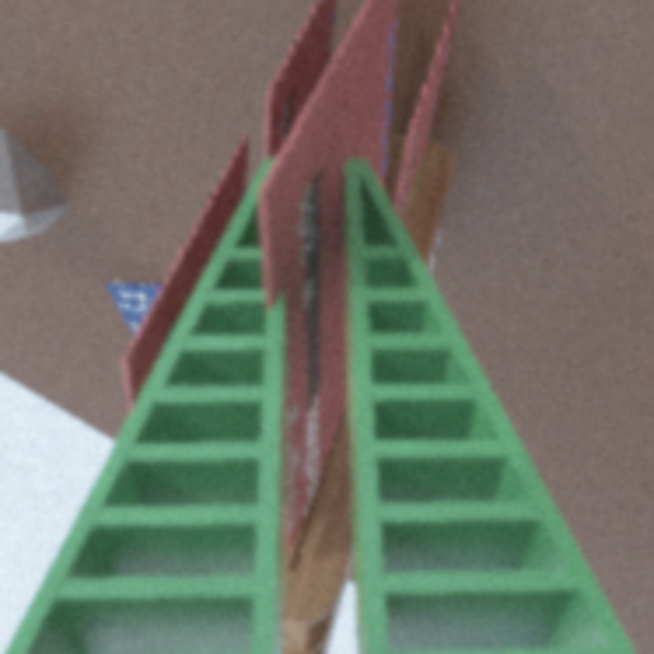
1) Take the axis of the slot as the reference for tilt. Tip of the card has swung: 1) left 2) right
2
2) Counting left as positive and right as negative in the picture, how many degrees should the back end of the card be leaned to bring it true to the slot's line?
-5.1°
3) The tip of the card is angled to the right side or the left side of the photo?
It is angled to the right side.
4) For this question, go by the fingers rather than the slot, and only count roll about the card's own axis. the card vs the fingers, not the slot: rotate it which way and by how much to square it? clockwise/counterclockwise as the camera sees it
counterclockwise, 19.0°
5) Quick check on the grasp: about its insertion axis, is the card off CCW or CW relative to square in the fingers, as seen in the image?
CW
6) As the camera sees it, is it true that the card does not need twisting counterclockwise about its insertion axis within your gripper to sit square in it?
No
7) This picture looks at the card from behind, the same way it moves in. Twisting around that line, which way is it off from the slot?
Clockwise.
